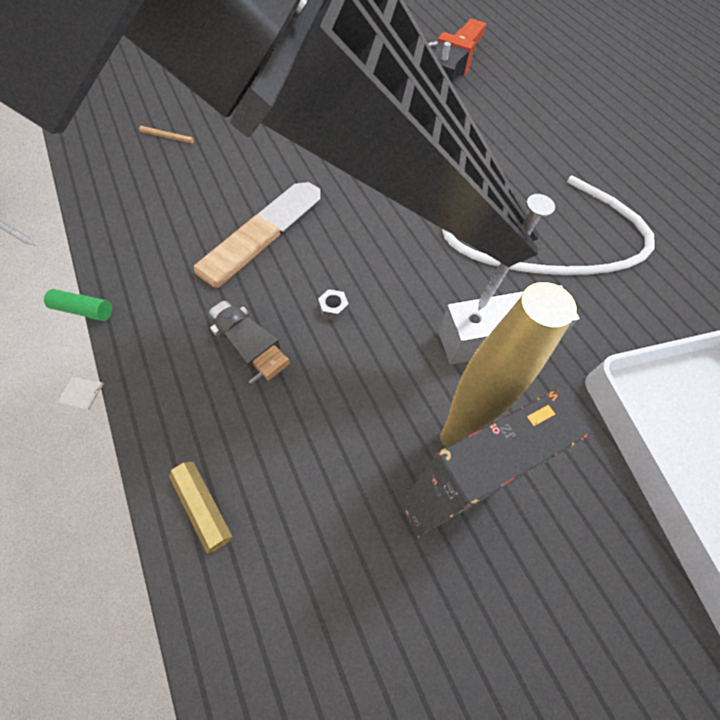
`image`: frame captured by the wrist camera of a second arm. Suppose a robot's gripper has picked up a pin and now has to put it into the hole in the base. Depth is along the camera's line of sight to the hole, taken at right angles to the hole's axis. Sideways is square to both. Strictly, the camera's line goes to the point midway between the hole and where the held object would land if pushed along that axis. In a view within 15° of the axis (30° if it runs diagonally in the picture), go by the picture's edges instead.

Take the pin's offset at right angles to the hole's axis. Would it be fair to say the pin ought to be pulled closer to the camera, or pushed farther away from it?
pulled
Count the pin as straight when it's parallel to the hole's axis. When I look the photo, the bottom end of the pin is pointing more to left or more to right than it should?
left
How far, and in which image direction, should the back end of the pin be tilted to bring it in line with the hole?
3° to the left
